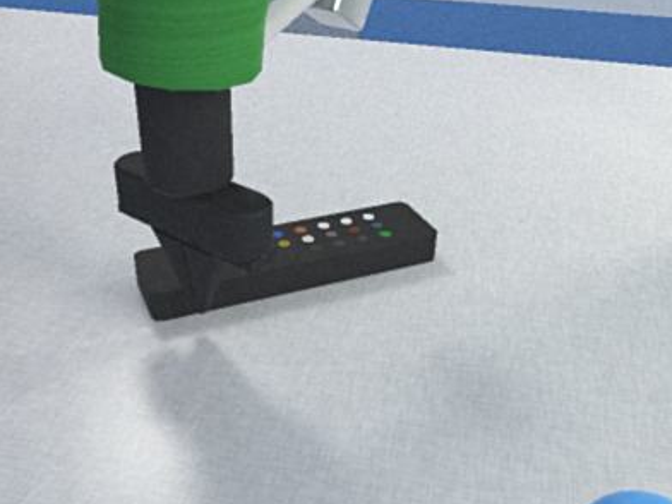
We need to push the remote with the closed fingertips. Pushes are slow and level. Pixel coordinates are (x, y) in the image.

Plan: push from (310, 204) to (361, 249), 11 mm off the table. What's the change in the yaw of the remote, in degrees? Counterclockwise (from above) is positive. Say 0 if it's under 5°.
-23
